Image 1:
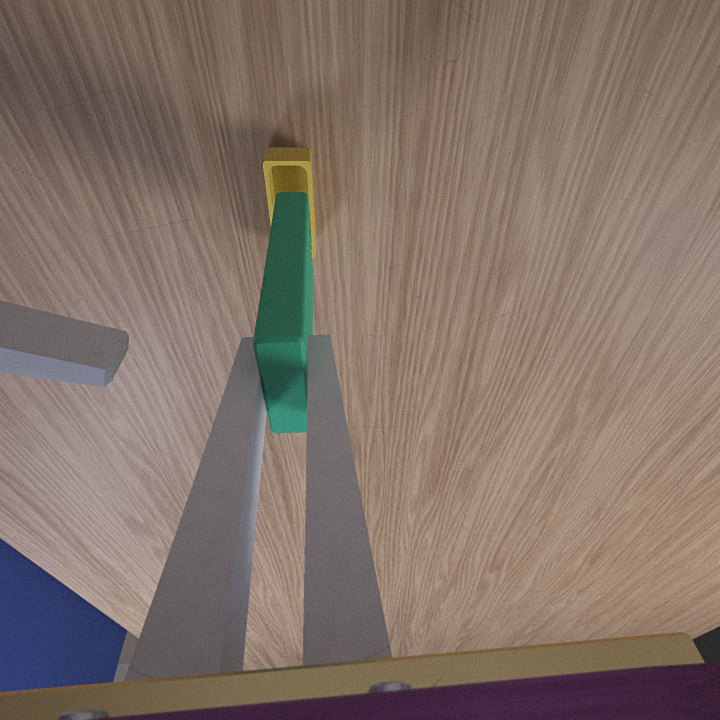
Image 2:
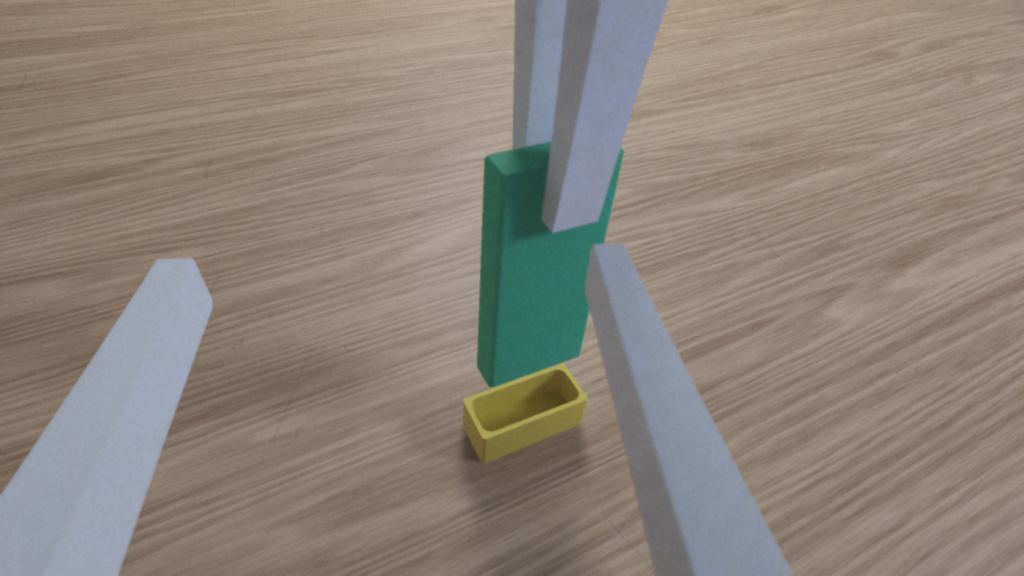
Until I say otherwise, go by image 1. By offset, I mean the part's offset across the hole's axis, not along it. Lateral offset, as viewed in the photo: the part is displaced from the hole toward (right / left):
Right
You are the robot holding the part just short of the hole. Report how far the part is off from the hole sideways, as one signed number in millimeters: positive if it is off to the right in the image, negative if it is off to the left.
+2.4 mm
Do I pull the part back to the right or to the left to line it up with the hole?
left
